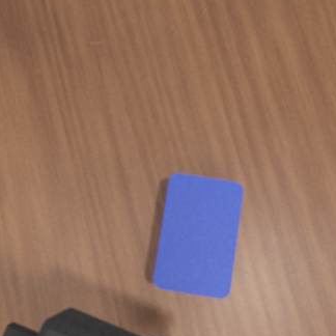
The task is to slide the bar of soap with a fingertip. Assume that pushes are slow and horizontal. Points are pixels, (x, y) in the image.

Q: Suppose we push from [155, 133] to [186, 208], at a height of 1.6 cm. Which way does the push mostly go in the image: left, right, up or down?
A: down

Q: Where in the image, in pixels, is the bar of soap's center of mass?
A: [197, 235]

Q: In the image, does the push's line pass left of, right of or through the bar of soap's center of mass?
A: Through it

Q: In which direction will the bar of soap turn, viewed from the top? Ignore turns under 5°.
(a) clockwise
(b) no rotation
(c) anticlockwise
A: b
